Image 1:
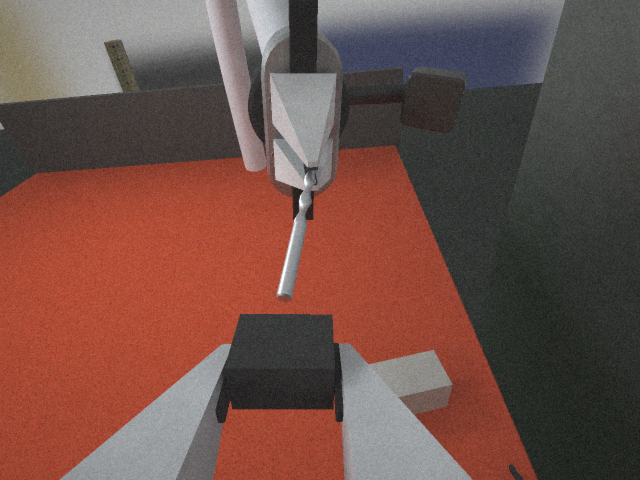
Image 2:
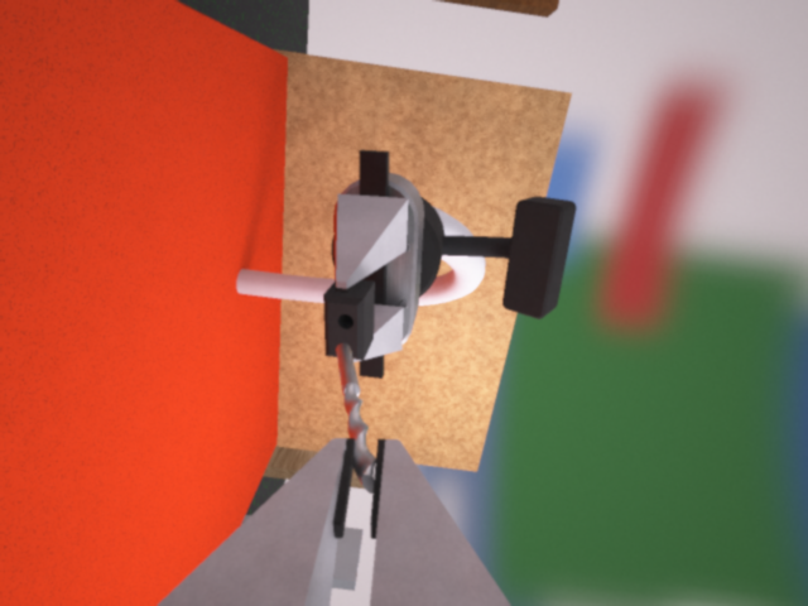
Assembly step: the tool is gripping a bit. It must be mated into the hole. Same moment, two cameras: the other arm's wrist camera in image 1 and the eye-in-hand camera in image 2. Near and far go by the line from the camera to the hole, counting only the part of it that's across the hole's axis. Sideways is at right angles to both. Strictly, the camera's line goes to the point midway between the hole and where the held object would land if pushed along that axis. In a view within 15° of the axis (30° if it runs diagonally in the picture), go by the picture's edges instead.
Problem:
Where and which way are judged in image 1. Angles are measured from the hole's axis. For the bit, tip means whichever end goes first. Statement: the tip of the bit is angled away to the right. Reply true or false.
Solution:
false

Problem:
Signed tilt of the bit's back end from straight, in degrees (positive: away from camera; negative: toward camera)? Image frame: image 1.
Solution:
-20°

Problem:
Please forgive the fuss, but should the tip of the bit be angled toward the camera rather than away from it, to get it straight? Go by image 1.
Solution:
Yes

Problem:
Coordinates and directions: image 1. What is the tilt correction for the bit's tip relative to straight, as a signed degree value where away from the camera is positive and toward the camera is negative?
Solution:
-20°

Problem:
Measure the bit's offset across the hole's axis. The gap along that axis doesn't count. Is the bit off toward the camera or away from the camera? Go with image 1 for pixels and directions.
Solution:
toward the camera

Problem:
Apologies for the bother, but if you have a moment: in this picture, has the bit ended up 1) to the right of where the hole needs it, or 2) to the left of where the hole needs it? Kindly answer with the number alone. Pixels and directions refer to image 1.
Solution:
2
